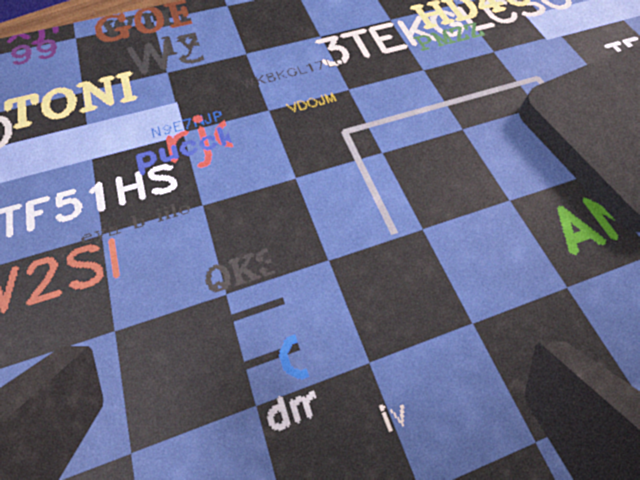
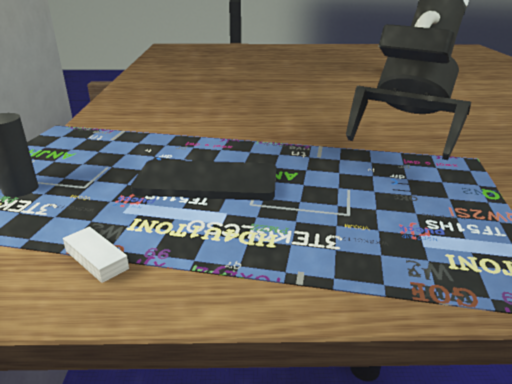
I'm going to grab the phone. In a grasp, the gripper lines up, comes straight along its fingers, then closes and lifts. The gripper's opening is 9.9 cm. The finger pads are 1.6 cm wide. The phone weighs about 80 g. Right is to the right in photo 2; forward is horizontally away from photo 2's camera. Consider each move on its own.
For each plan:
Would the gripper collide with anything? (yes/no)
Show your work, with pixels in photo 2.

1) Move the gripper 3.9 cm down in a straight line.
Path of the gripper's tip: [394, 147] to [389, 178]
Height above the table: 3.7 cm to -0.2 cm
After 3.3 cm, a finger hits the table at [345, 165].
Answer: yes

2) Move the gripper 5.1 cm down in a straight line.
Path of the gripper's tip: [394, 147] to [387, 187]
Height above the table: 3.7 cm to -1.4 cm
After 3.3 cm, a finger hits the table at [345, 165].
Answer: yes

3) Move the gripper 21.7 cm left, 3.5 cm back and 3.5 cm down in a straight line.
Path of the gripper's tip: [394, 147] to [195, 189]
Height above the table: 3.7 cm to 0.2 cm
After 14.5 cm, a finger hits the phone at [227, 165].
Answer: yes
